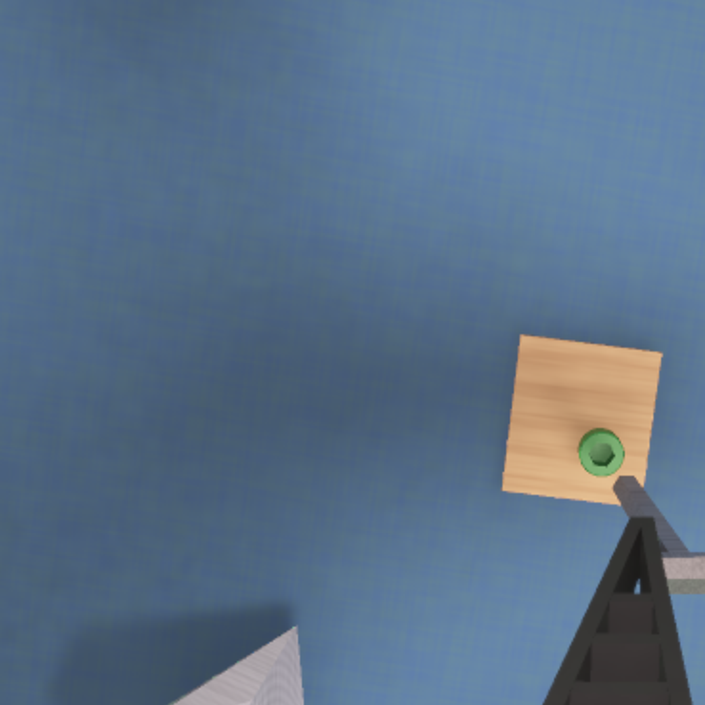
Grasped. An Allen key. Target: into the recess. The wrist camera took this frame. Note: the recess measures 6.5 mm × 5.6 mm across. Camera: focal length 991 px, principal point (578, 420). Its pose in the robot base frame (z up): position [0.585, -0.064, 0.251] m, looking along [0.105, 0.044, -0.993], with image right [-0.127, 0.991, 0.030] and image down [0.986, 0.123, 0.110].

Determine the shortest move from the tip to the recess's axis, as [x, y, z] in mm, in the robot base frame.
[-2.5, -4.0, 0.0]
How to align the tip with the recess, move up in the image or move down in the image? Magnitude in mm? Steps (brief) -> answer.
Tip at (626, 487), recess at (601, 454)
Gap along the axis ≈ 28.5 mm
Pushed straight in, it lands at (617, 466)
Its miss has a component of 12.3 px down in the image
Scale that way ≈ 4.07 px/mm
Offset = 12.3 / 4.07 = 3.0 mm
Answer: Up, 3.0 mm
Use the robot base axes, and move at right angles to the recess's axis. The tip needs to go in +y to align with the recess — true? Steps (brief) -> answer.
Move right ≈ -3.7 mm, along [-0.13, 0.99, 0.00]
Move down in the image ≈ -3.0 mm, along [0.99, 0.13, 0.00]
y: -3.7 × 0.99 + -3.0 × 0.13 = -4.1 mm
Answer: No
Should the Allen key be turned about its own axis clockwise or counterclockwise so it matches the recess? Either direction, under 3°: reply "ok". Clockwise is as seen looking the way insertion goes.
Clockwise
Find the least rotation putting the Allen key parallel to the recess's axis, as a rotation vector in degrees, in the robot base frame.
[2, 0, 0]
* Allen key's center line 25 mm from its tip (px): (641, 511)
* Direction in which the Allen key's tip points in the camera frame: [-0.07, -0.11, 0.99]
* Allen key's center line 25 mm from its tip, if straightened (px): (636, 511)
